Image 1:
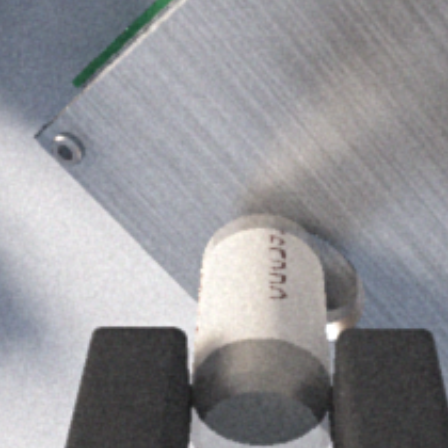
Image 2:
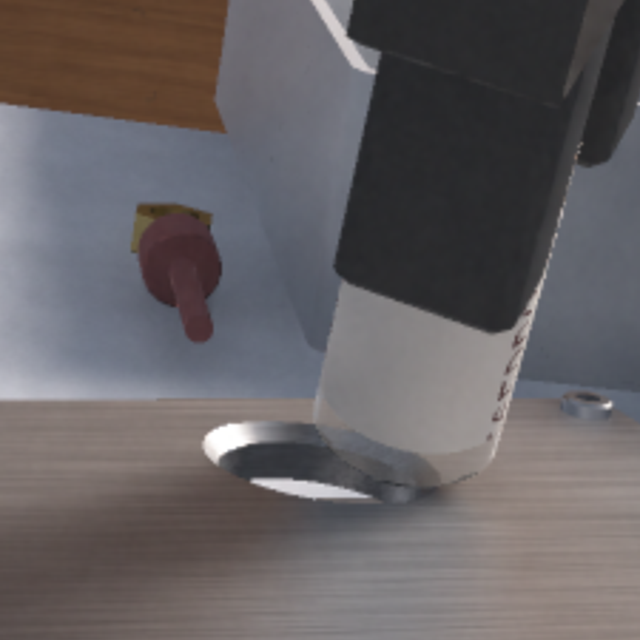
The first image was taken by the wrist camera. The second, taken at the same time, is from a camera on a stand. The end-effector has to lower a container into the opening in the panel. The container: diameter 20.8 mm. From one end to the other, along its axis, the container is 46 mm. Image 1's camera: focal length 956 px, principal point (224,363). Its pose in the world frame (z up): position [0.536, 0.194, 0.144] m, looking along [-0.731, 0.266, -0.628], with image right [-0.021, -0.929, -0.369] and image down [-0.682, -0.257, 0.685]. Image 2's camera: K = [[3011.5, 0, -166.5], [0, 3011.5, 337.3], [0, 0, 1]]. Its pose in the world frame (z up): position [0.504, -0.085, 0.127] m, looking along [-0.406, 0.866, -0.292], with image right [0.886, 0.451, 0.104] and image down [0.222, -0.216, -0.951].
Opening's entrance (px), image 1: (293,286)
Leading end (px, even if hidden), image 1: (262,260)
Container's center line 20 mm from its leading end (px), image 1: (261,327)
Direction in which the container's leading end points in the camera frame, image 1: [0.04, -0.63, 0.78]
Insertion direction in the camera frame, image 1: [0.37, -0.68, 0.63]
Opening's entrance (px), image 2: (321,461)
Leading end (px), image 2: (401,439)
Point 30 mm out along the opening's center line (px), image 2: (362,206)
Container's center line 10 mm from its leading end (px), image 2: (418,370)
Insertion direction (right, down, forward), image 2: [-0.10, 0.95, 0.29]
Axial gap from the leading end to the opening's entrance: 0.32 cm
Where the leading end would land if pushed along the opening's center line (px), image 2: (397,465)
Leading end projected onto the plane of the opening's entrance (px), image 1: (268,248)

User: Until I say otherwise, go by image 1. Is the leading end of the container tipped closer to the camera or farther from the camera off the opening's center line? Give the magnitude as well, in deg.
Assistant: 15 degrees farther

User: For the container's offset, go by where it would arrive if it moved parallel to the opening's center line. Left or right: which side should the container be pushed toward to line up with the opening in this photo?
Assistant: right

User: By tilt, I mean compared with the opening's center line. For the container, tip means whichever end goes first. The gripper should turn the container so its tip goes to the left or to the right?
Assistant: So the tip goes to the right.

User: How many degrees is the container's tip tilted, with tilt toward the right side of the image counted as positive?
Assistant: -15°

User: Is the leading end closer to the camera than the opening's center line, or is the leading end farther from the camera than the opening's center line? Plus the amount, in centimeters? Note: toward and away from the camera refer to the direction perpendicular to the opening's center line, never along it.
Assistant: 0.53 cm closer

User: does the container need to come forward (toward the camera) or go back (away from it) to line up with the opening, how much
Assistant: back, 5.3 mm

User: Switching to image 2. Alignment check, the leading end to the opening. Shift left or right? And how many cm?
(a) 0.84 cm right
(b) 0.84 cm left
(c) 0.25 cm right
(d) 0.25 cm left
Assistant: b

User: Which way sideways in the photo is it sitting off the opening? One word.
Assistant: right

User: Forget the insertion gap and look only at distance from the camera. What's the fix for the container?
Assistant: Move it toward the camera.

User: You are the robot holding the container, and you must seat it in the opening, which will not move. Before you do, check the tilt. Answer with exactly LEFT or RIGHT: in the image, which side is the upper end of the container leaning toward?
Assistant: RIGHT

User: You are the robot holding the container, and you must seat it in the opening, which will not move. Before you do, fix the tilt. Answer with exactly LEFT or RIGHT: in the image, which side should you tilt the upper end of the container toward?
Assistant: LEFT
